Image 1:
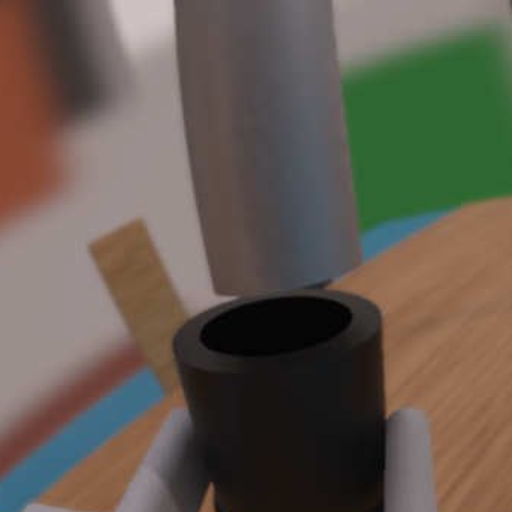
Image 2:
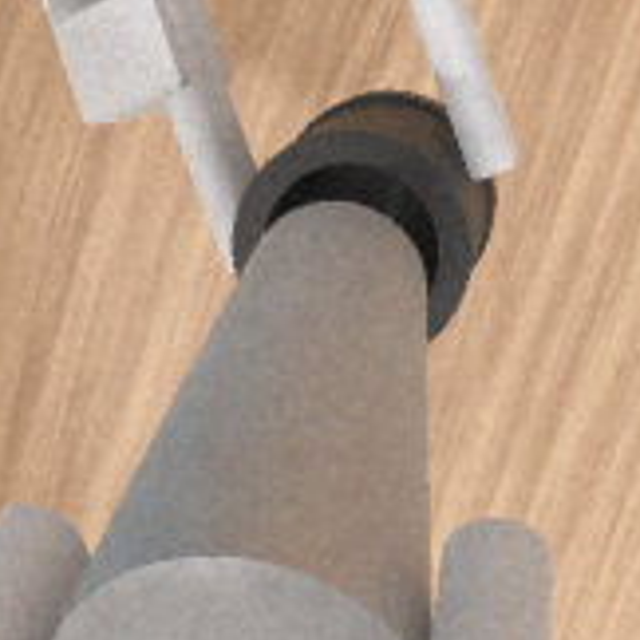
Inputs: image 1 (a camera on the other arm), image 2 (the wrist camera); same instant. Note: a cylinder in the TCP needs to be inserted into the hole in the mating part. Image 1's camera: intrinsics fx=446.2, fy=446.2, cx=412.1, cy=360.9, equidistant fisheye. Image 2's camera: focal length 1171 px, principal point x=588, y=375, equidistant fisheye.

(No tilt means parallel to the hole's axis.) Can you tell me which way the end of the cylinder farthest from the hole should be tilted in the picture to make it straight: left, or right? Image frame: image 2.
Left
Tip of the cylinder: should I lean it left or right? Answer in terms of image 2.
Right.
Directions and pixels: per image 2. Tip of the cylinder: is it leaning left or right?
Left.
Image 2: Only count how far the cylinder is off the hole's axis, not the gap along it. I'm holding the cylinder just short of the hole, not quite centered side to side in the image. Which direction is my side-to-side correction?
Rightward.
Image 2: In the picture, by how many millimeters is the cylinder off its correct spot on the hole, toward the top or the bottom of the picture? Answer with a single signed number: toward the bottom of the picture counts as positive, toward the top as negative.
+4 mm
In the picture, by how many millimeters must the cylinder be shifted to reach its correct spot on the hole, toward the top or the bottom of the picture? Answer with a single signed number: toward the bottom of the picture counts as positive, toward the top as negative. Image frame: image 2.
-4 mm
